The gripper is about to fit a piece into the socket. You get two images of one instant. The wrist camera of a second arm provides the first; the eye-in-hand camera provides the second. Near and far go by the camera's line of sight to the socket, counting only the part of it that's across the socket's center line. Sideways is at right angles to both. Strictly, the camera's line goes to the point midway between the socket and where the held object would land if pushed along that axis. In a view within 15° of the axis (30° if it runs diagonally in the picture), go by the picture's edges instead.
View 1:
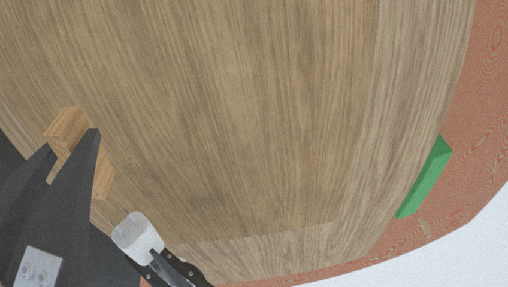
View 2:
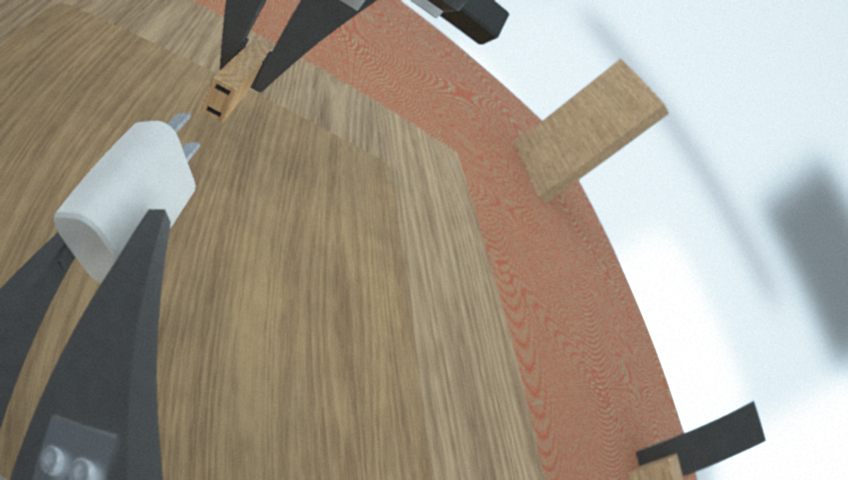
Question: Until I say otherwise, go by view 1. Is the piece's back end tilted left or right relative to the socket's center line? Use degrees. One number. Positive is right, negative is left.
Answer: -1
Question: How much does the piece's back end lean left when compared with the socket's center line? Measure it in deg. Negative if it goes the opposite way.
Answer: +1
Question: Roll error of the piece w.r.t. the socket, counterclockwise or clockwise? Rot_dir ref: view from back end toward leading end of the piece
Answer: counterclockwise
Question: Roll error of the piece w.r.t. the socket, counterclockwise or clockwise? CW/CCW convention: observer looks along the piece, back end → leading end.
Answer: counterclockwise
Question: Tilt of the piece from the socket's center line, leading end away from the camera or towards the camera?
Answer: towards
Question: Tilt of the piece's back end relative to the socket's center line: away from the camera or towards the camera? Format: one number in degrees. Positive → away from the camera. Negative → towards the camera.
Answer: +2
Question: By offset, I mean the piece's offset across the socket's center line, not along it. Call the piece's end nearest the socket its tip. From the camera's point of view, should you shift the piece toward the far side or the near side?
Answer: The far side
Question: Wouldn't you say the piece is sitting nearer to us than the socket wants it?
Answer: Yes
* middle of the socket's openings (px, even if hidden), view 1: (102, 185)
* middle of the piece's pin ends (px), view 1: (119, 217)
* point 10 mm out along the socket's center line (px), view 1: (109, 194)
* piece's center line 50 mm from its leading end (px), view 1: (143, 244)
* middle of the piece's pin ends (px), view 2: (189, 129)
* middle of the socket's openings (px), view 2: (218, 100)
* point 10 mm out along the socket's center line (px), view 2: (208, 112)
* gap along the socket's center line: 30 mm
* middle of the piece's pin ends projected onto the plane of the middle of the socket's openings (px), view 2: (221, 92)
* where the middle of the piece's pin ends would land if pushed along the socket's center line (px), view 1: (99, 191)
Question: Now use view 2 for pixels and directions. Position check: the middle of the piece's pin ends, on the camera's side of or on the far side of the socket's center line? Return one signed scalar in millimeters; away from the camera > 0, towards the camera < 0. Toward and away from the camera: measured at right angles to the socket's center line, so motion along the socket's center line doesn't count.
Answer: -5
